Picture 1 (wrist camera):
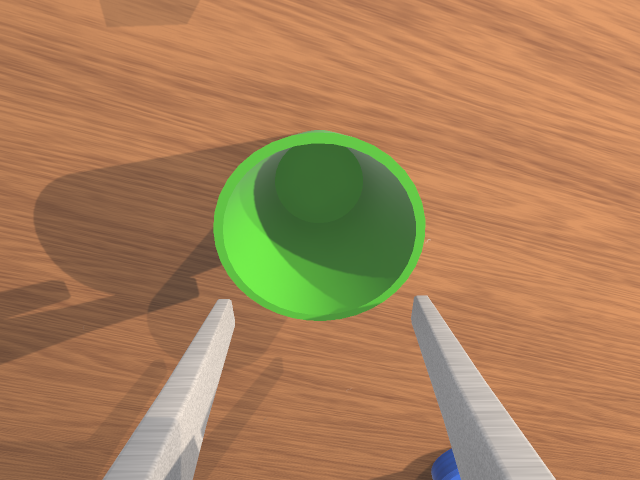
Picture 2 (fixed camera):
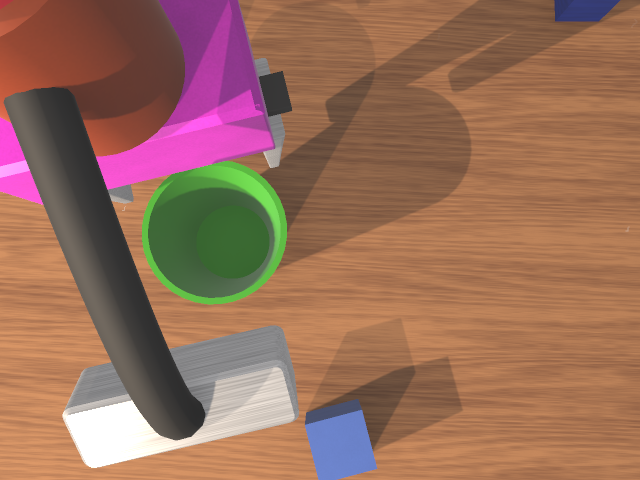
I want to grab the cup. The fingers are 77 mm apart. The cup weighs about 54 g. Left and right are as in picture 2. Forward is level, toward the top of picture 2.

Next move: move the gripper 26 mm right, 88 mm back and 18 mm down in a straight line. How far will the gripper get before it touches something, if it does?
About 19 mm
